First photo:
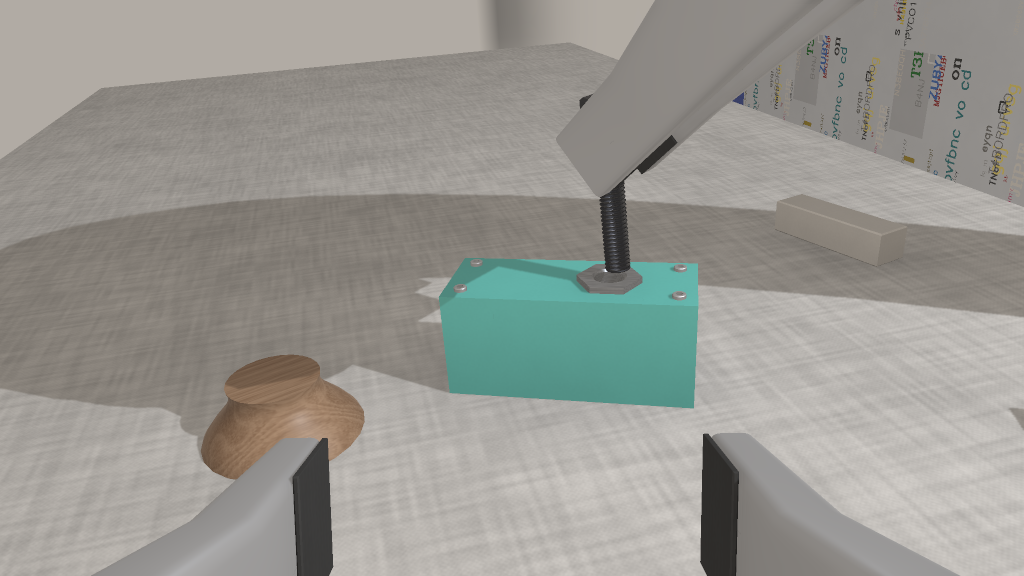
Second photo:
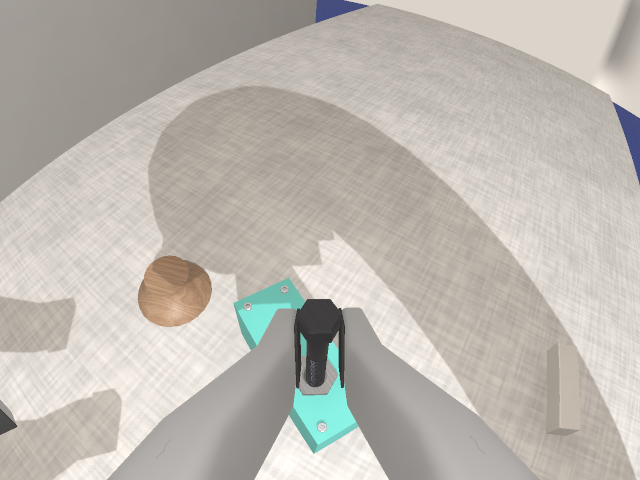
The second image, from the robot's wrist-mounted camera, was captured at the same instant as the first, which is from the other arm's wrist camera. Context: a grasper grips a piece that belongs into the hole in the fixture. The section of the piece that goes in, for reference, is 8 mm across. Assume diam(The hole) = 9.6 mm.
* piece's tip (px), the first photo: (618, 268)
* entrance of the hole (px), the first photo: (609, 275)
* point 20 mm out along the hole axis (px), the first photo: (608, 215)
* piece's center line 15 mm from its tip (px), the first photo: (614, 222)
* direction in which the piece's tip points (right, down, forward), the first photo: [0.13, 0.91, 0.40]
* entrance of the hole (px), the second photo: (314, 374)
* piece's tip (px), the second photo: (315, 379)
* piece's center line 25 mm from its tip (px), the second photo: (316, 354)
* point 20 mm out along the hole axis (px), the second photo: (317, 358)
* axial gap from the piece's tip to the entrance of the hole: 3.3 mm
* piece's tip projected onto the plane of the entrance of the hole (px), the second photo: (314, 381)
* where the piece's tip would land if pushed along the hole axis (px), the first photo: (618, 278)

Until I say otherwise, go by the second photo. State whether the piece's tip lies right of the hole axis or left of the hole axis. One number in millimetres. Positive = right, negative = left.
0.6

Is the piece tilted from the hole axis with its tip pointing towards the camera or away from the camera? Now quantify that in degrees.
3.4° towards

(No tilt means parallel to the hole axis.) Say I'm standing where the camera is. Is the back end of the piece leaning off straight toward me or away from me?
Away

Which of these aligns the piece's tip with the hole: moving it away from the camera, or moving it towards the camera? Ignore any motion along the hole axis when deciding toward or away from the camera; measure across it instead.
away

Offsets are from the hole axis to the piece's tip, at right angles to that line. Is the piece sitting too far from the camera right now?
No

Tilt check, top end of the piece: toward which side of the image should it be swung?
Right

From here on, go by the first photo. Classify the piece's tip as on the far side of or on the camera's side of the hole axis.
camera's side

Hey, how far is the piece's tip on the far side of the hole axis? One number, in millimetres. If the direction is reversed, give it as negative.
-2.0

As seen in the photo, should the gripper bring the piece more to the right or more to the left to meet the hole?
It should bring it more to the left.

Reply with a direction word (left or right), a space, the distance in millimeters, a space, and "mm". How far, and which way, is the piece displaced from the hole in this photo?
right 2.7 mm
